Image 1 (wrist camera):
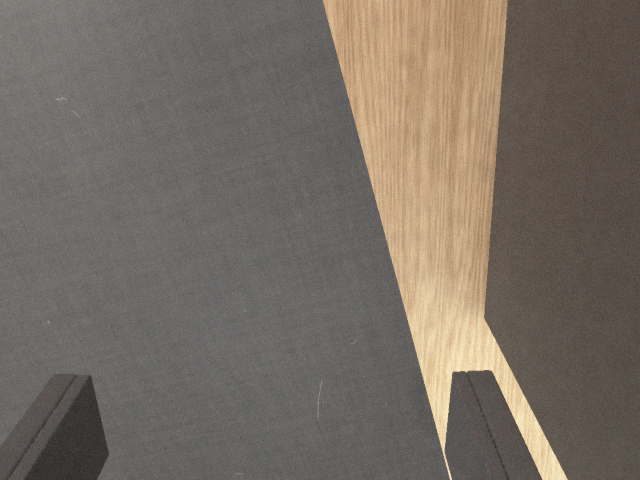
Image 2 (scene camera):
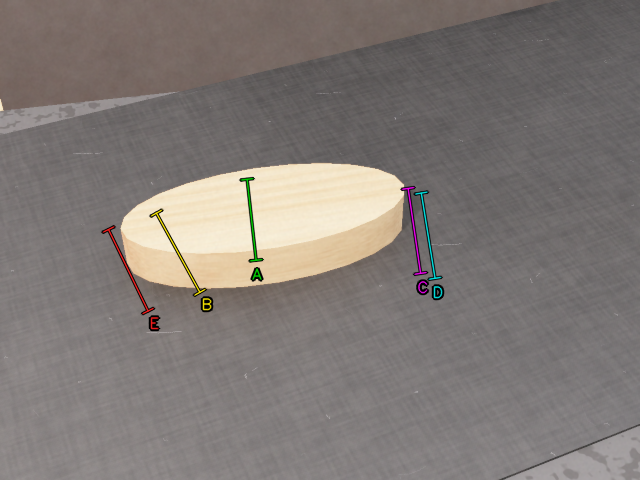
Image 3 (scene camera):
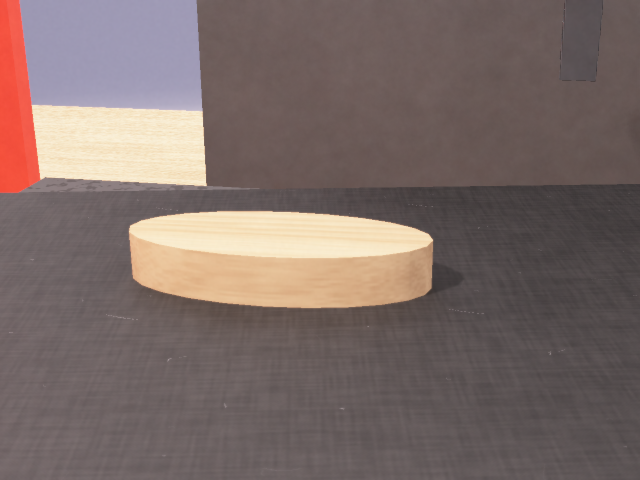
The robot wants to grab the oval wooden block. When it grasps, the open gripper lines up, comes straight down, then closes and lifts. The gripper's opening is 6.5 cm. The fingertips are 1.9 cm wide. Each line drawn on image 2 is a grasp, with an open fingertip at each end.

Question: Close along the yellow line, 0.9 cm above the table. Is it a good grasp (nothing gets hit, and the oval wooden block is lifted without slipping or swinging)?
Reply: Yes.

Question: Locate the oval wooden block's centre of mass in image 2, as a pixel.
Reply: (266, 223)
